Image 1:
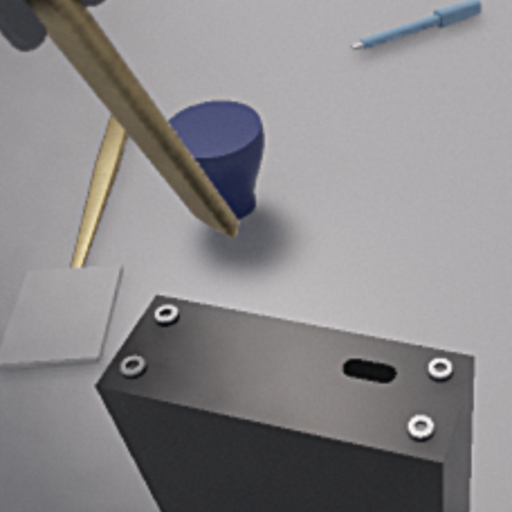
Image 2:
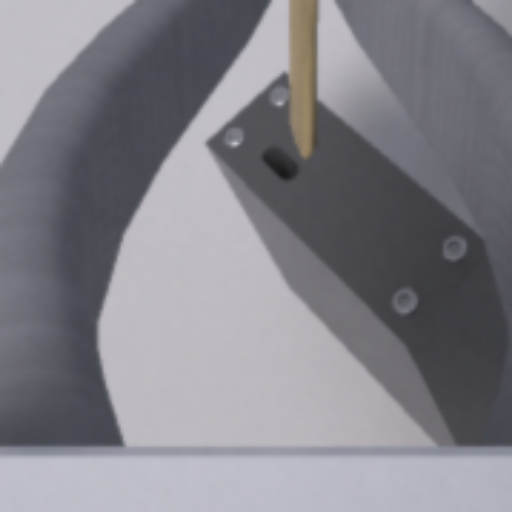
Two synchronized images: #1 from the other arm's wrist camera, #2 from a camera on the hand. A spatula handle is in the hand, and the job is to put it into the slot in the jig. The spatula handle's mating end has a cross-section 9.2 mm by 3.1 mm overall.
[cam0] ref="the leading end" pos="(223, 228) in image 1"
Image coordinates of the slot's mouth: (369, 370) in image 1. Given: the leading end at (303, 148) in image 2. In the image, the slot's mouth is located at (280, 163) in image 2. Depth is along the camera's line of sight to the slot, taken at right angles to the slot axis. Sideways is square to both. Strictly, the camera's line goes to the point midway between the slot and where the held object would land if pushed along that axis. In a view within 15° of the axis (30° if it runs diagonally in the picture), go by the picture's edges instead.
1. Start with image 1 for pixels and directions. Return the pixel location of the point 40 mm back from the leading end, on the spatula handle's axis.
(111, 80)

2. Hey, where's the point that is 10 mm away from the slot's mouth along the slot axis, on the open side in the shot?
(365, 336)

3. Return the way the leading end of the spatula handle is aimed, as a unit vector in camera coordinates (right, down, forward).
[0.12, 0.35, 0.93]

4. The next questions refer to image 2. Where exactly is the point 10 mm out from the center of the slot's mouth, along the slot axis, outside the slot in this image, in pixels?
(266, 136)

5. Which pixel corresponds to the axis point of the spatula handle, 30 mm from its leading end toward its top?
(303, 16)

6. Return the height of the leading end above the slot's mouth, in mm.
29.8 mm

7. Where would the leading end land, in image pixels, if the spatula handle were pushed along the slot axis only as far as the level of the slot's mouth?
(346, 233)

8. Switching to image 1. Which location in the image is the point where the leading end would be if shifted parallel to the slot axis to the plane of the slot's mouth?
(254, 343)

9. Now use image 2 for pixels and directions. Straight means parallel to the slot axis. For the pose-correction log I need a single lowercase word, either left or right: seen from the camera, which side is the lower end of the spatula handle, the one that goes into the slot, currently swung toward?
left

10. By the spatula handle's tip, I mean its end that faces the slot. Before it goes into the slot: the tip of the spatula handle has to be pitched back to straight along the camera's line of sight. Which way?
Away from the lens

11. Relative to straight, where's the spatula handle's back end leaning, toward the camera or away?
It's leaning away from the camera.

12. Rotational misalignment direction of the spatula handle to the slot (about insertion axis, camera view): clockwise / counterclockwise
clockwise

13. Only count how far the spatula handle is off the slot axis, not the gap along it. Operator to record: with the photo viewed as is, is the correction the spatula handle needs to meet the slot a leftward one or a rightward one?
Leftward

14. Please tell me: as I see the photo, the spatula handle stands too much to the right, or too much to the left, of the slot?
Too much to the right

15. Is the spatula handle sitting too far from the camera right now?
No

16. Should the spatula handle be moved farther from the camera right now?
Yes
